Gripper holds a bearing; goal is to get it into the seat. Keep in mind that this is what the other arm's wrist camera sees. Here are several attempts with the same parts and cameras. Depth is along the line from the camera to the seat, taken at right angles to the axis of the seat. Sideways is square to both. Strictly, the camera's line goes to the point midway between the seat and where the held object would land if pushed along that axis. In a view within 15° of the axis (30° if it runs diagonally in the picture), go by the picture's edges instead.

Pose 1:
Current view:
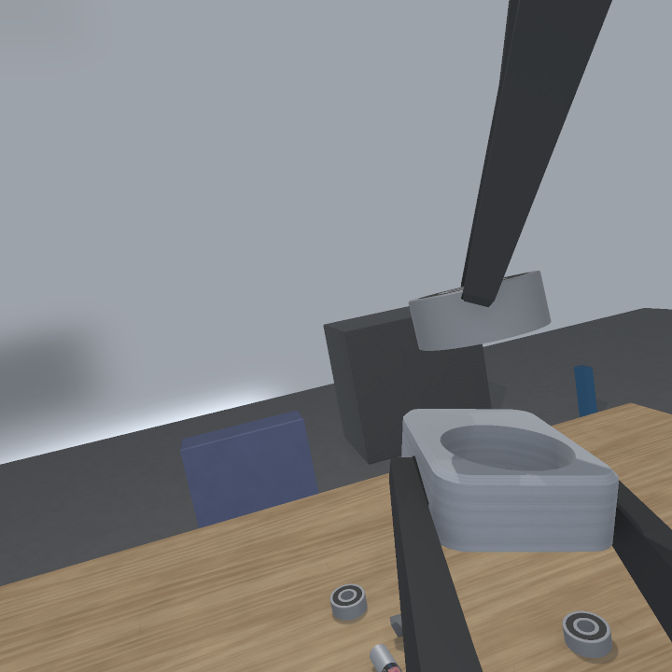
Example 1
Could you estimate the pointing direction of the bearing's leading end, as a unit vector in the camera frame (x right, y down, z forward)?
[0.24, 0.97, 0.06]

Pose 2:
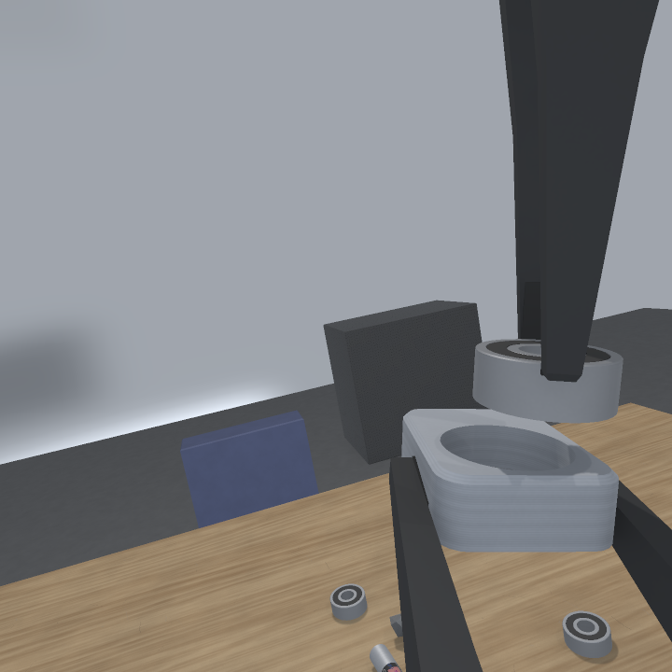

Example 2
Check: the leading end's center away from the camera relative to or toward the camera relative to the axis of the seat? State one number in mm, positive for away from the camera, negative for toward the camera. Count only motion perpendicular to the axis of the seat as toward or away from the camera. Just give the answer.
-2

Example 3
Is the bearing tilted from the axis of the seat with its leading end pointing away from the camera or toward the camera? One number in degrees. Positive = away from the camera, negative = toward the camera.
1

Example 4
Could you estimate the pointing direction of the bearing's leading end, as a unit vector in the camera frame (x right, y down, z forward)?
[-0.01, 0.99, 0.16]

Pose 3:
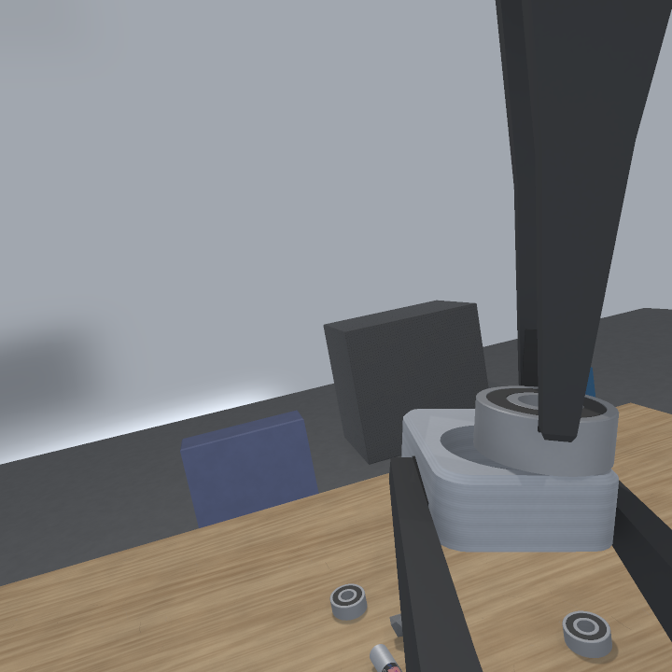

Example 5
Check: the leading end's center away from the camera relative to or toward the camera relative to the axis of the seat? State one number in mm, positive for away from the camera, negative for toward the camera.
0

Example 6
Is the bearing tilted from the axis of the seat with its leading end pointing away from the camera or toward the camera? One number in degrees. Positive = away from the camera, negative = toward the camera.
0

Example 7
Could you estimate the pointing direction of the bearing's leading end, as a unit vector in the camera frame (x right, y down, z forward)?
[-0.02, 0.99, 0.14]

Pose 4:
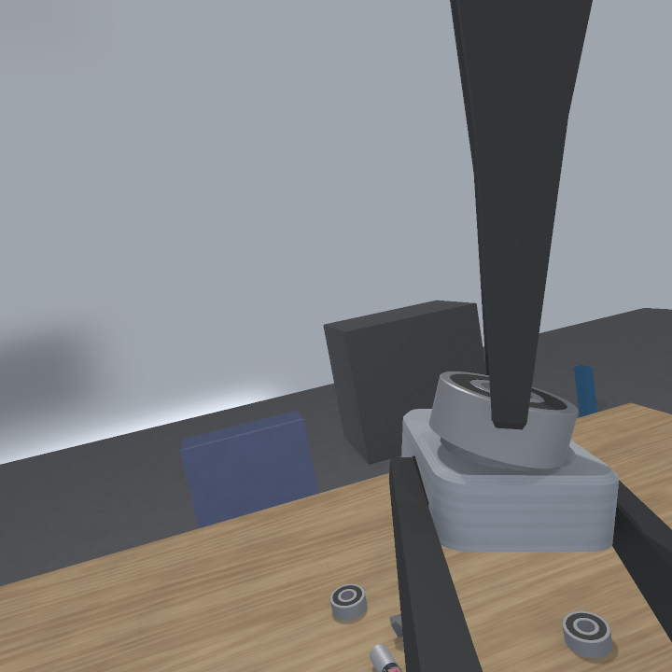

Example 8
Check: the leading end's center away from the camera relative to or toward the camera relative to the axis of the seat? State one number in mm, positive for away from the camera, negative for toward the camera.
-6

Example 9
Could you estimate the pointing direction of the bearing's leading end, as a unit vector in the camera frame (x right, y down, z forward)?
[-0.19, 0.97, 0.15]

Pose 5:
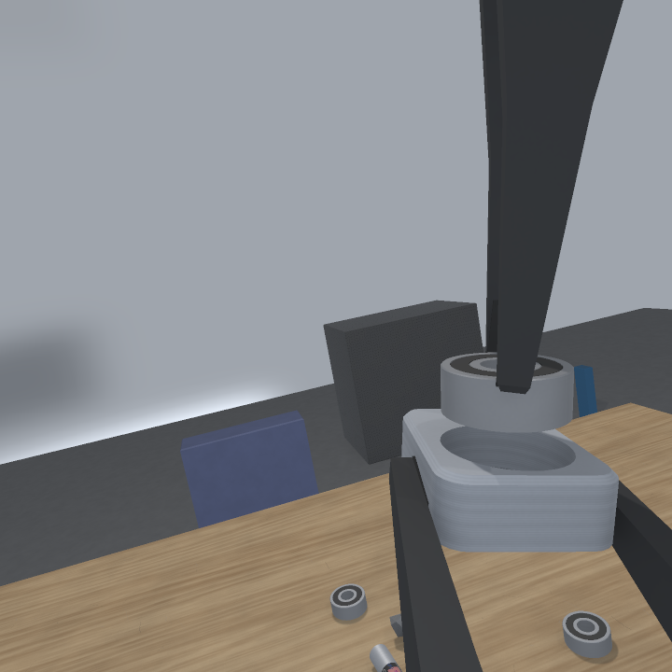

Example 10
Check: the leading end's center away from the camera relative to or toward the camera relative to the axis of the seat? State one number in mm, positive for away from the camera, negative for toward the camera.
3

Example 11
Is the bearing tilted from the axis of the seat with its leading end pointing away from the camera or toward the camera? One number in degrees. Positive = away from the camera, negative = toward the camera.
2

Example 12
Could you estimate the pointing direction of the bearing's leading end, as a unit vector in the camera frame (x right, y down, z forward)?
[0.04, 0.99, 0.16]

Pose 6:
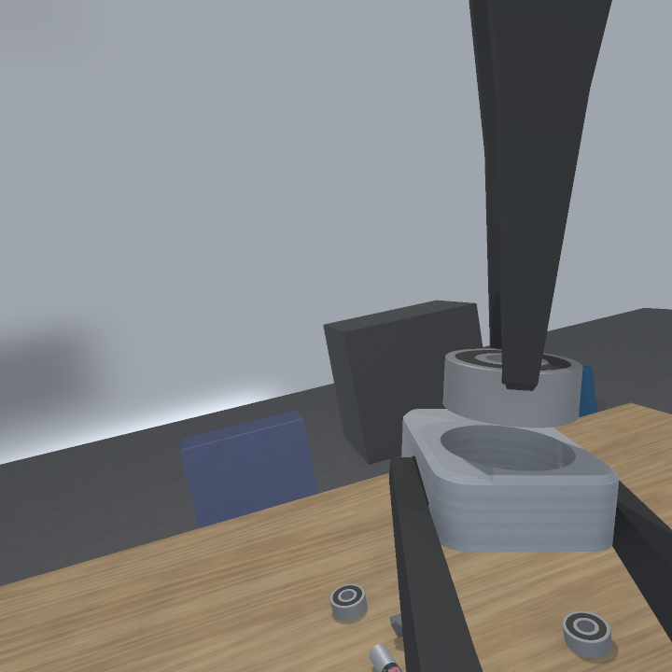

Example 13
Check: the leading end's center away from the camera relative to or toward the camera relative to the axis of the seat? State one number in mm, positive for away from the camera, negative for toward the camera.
0

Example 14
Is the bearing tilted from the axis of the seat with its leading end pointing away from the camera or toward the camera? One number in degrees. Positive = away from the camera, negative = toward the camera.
0

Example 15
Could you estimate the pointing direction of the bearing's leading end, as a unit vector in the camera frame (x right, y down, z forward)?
[-0.02, 0.99, 0.14]

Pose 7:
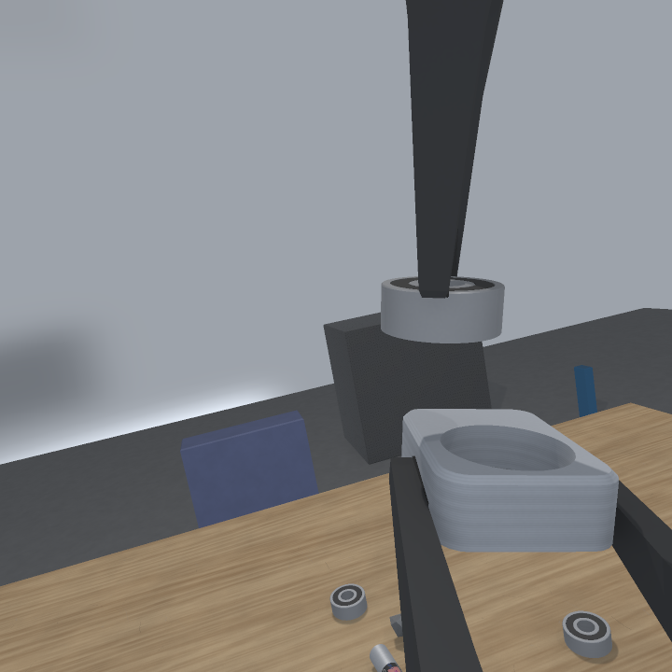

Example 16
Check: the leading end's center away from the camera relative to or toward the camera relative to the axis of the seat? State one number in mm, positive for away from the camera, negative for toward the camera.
8

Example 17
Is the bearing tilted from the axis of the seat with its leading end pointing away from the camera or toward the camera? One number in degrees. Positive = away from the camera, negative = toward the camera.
6

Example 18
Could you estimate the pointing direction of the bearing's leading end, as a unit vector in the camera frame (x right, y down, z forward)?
[0.01, 0.97, 0.24]

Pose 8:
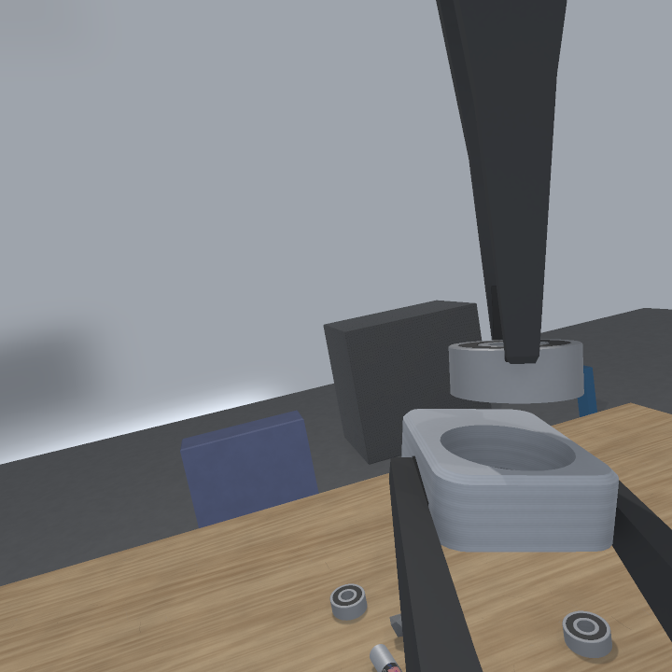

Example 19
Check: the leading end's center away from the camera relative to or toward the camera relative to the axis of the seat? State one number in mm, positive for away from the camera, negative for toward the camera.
3

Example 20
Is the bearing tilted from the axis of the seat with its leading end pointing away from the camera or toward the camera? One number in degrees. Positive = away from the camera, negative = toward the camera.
-4

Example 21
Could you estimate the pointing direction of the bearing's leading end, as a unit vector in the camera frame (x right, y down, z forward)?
[0.05, 1.00, 0.05]
